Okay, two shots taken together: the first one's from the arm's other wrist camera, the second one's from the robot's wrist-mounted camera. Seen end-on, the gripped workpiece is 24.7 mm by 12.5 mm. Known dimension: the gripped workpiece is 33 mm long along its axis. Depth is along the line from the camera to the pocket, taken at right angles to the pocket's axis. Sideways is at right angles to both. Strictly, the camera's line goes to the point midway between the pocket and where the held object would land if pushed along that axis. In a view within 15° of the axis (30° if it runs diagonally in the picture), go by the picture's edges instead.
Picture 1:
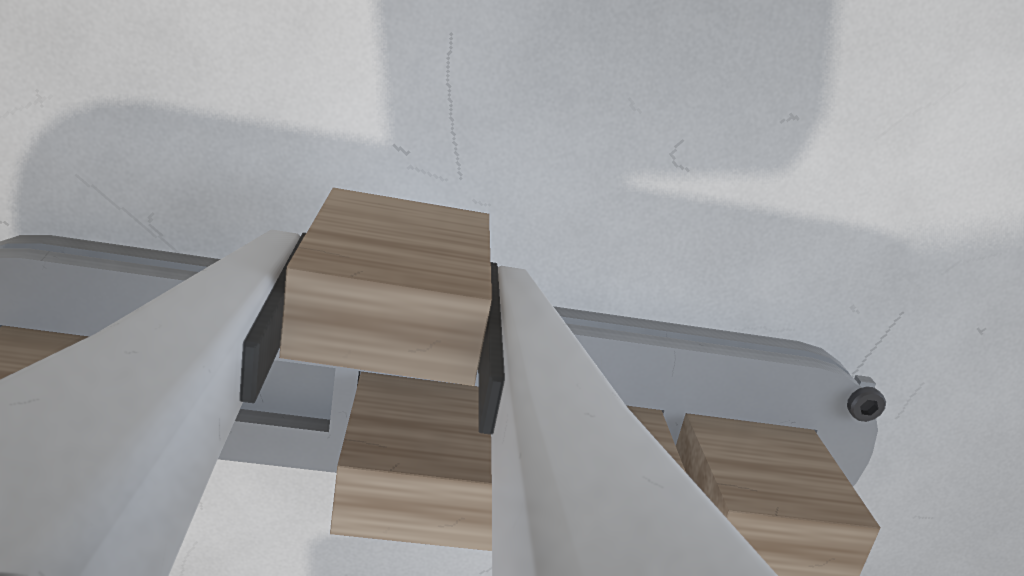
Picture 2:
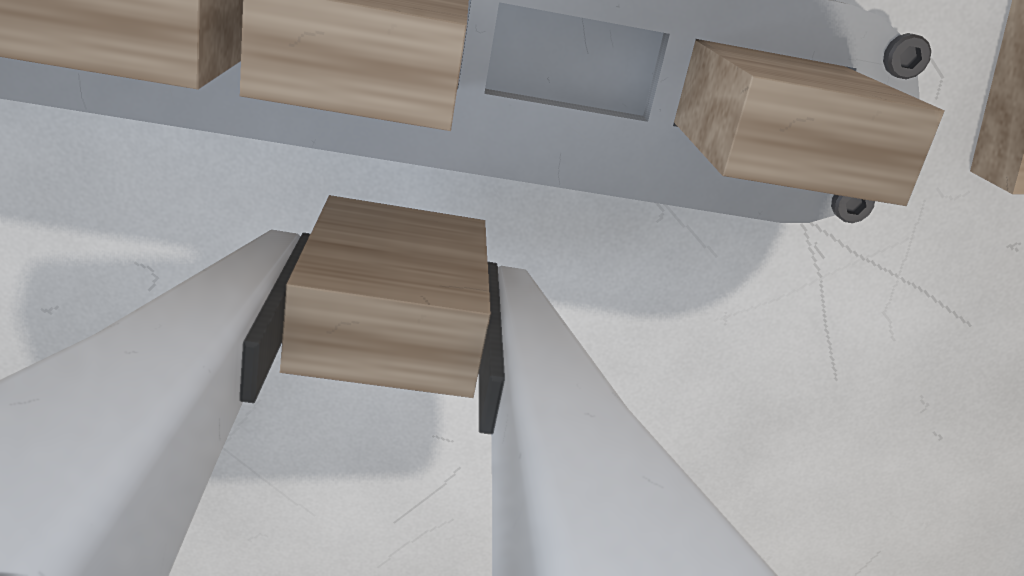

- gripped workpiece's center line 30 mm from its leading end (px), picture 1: (386, 318)
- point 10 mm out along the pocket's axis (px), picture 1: (243, 423)
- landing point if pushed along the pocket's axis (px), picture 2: (403, 242)
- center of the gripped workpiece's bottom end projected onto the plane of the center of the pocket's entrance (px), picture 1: (406, 236)
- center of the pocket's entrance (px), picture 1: (258, 391)
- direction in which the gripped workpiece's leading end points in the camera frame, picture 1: [-0.04, -0.40, 0.92]
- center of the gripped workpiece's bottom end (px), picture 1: (406, 237)
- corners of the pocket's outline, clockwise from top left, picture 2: (499, 2), (669, 33), (648, 121), (484, 93)
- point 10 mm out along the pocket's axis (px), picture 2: (584, 77)
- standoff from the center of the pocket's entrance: 0 mm
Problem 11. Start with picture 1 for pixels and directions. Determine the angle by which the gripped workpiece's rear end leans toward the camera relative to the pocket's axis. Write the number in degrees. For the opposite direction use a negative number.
0
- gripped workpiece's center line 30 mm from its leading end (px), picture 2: (386, 332)
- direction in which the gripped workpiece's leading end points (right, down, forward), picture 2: [-0.06, -0.43, 0.90]
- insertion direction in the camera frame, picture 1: [-0.05, -0.40, 0.91]
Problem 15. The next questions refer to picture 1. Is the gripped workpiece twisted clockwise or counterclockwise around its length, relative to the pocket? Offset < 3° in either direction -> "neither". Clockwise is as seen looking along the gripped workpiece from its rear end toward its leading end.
neither
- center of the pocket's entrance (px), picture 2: (576, 64)
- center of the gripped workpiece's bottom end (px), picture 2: (403, 243)
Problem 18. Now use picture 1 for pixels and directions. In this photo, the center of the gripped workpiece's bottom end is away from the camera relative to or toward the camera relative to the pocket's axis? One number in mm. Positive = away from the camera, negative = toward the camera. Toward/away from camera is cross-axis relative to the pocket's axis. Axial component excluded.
-36
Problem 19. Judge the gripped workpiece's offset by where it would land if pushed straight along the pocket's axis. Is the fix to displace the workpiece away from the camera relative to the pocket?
Yes
